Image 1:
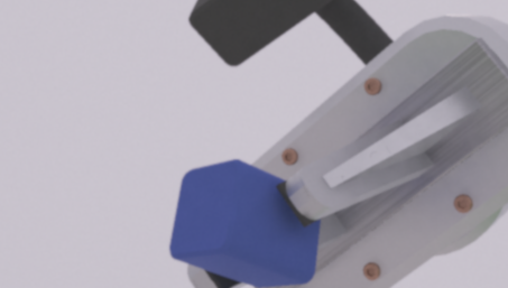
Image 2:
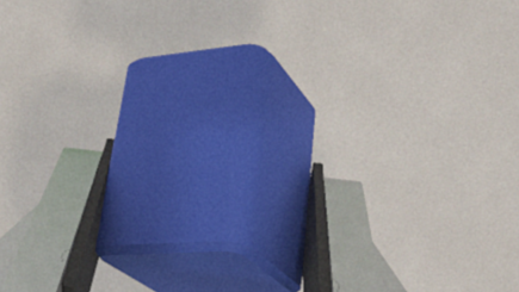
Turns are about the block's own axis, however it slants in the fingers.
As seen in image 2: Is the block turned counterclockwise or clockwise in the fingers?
Counterclockwise
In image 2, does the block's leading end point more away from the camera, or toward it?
Away
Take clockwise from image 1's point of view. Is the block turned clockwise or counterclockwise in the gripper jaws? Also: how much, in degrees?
Clockwise, 28°
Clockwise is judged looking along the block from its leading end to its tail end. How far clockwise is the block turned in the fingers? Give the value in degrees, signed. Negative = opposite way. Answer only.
28
